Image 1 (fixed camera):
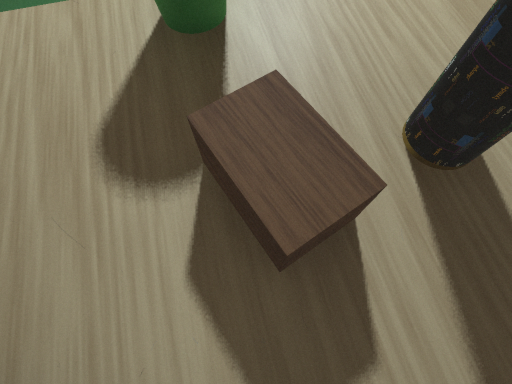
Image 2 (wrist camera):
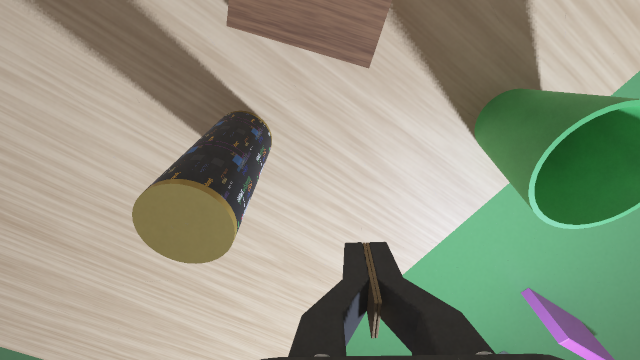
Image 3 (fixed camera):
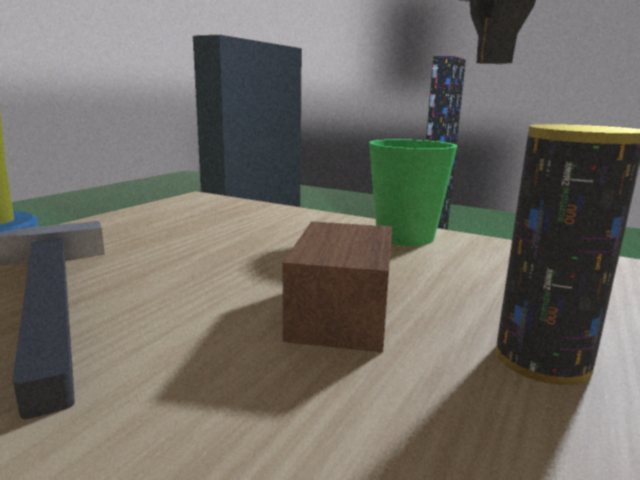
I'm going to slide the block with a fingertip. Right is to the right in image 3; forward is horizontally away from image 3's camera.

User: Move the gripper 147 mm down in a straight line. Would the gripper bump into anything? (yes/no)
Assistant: no
